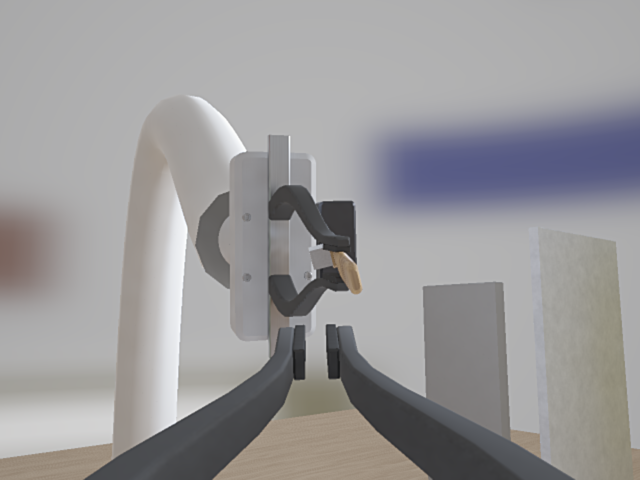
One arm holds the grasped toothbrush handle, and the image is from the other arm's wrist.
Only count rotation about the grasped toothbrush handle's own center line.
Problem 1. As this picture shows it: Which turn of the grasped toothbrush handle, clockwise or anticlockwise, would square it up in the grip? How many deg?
14° clockwise
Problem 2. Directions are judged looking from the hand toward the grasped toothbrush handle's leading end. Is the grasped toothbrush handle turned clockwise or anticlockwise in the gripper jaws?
clockwise
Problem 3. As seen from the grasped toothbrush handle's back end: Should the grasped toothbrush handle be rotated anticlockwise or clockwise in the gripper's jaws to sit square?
anticlockwise
